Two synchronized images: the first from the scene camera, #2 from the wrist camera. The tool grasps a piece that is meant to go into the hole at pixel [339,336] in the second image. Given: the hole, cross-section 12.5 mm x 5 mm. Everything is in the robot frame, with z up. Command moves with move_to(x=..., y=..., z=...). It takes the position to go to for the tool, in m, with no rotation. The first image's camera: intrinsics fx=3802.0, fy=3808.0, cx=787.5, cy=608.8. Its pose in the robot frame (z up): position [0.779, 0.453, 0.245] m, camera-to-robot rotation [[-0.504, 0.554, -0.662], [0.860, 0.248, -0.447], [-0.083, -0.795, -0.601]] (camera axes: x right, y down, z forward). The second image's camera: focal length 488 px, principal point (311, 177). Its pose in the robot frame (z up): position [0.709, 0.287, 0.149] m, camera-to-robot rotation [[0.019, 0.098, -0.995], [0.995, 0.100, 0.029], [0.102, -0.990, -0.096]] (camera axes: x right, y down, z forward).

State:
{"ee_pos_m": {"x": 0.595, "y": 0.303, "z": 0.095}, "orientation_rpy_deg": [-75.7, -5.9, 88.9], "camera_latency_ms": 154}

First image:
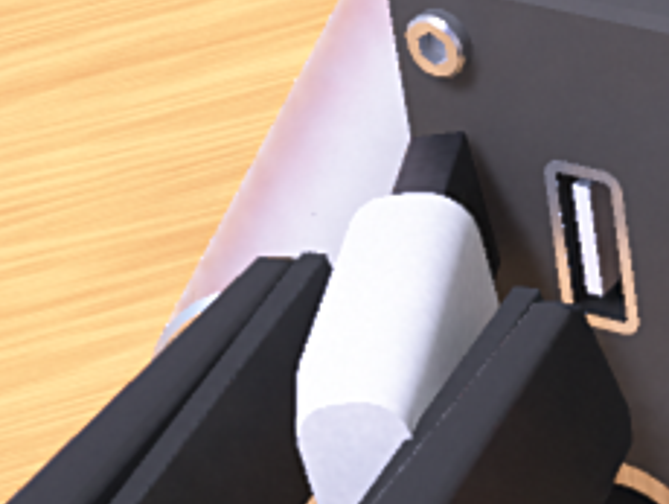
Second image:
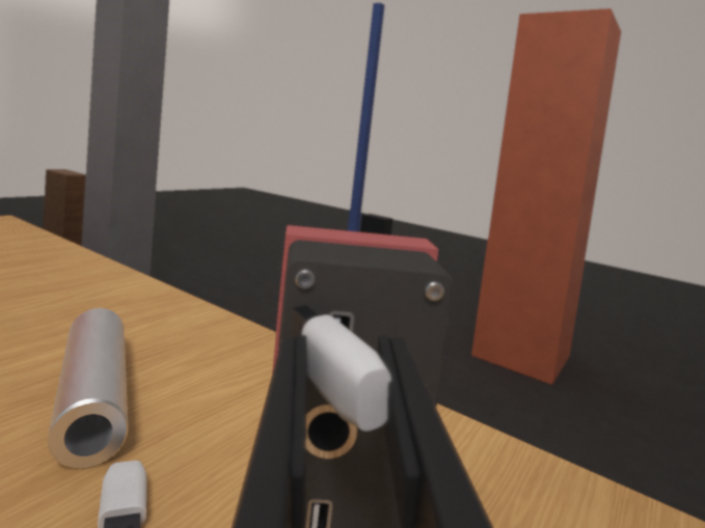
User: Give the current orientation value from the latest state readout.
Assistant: [-75.7, -5.9, 88.9]
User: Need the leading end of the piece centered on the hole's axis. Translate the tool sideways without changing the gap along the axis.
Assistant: move_to(x=0.595, y=0.314, z=0.093)
